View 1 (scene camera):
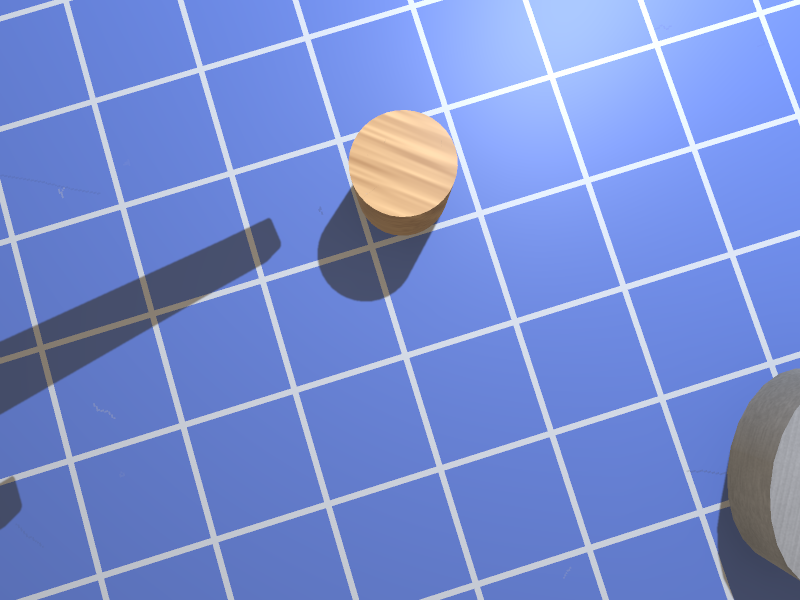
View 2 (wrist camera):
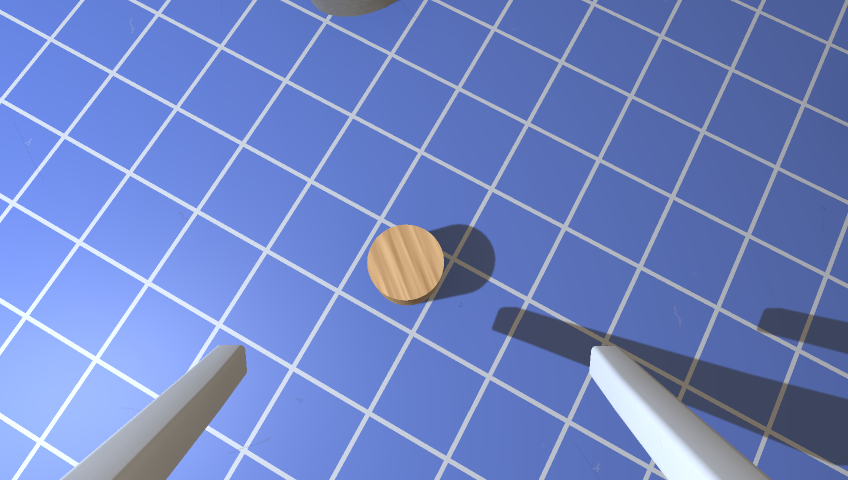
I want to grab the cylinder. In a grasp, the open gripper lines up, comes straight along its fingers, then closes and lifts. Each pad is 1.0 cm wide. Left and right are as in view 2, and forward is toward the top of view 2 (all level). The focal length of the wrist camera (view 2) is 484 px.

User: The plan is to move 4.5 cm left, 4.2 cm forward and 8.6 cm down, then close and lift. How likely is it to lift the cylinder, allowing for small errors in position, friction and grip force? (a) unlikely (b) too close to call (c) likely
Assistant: a
